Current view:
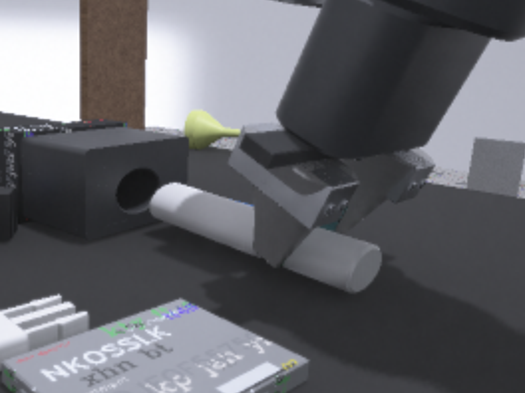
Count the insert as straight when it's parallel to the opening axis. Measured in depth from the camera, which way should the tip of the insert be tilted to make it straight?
Toward the camera
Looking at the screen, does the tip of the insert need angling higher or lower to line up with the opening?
Lower
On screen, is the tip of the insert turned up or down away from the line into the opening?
up
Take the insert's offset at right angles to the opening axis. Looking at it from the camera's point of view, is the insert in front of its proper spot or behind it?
behind
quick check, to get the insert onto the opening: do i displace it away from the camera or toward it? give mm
toward the camera, 12.4 mm
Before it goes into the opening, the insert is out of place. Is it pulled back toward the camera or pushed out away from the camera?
Pushed out
